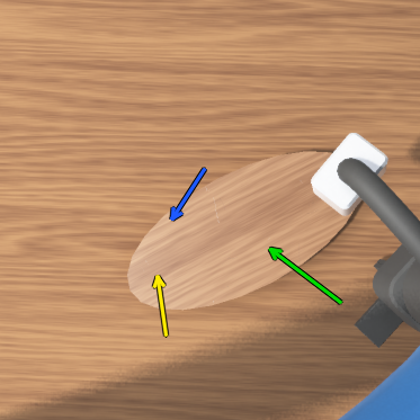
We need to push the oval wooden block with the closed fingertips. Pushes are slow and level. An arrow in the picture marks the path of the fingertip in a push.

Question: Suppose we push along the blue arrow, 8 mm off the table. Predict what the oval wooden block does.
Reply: It slides, and turns counterclockwise by about 10° (seen from above).
